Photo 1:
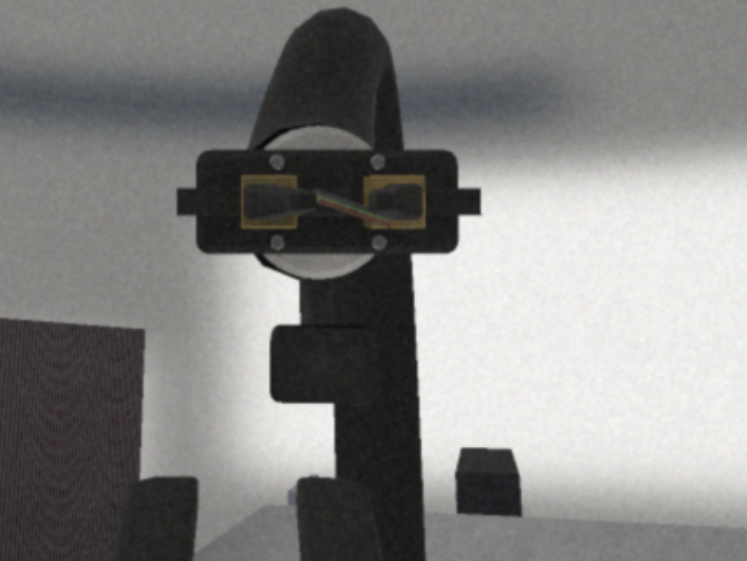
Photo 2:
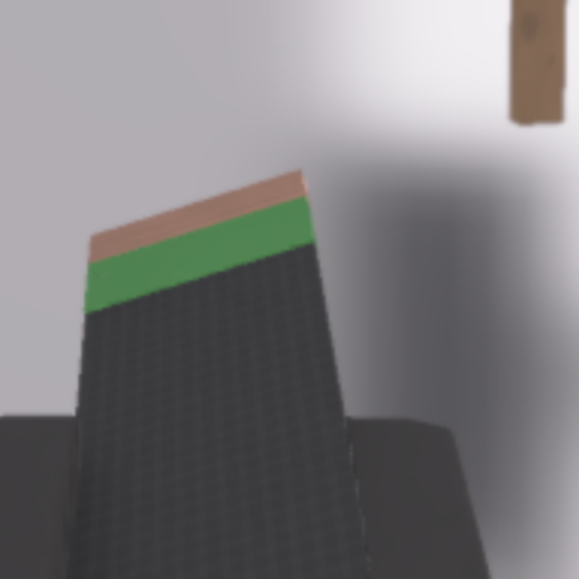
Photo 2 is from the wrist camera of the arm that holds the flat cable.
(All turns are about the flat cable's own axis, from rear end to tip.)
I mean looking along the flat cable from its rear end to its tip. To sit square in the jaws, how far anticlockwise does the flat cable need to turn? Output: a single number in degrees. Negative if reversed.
-19
